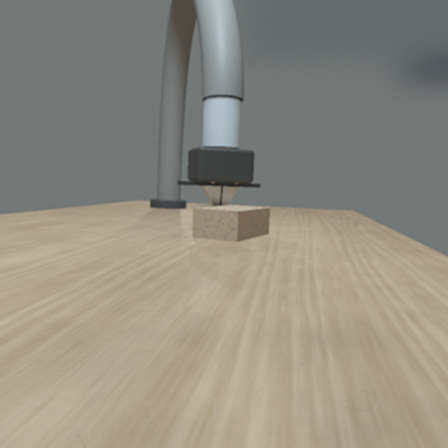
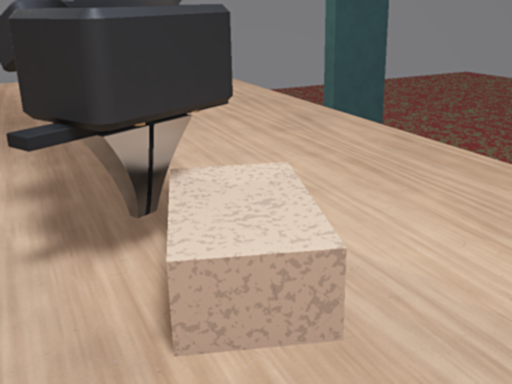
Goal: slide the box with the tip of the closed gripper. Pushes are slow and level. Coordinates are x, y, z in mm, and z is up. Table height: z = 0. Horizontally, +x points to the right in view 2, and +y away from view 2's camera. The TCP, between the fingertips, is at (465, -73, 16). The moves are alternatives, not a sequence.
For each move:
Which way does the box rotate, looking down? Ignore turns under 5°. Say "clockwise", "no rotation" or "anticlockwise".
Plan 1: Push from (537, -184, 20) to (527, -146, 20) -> no rotation
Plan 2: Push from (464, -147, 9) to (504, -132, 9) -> anticlockwise
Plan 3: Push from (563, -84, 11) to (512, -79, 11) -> anticlockwise
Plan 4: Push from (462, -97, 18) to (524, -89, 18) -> clockwise
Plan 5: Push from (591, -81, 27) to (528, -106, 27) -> no rotation
